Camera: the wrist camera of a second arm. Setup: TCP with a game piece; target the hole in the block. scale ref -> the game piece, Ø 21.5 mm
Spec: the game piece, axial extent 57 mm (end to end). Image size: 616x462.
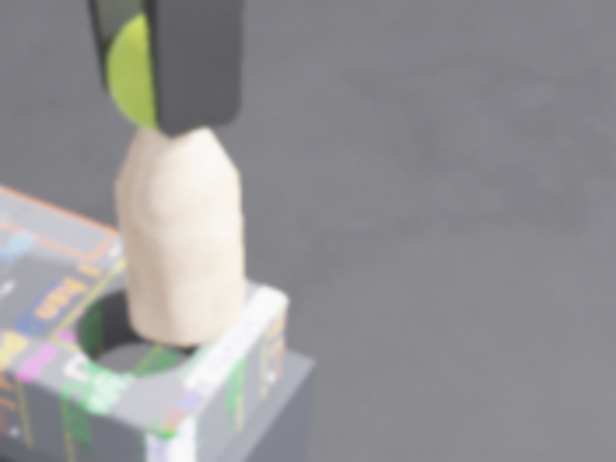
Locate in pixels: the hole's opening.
(139, 330)
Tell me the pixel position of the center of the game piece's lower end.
(187, 315)
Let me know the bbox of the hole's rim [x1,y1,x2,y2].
[74, 287, 204, 377]
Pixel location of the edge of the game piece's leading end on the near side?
(189, 344)
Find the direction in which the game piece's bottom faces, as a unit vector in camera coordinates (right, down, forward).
[0.06, 0.79, 0.61]
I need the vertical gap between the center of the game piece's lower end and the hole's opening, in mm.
2.3 mm
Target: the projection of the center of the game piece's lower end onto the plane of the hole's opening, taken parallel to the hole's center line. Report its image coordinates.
(187, 324)
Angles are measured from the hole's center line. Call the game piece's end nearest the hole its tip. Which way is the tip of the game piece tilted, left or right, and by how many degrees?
Right, 3 degrees
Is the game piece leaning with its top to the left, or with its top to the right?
Top to the left
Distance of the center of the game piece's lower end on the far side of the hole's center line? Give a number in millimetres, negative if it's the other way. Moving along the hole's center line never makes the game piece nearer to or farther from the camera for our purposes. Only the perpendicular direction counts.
+1.3
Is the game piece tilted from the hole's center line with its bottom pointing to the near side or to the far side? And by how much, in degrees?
Near side, 12°
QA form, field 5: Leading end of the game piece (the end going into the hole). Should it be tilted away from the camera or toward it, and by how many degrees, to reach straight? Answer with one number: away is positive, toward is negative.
12°
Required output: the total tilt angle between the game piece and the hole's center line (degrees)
12°
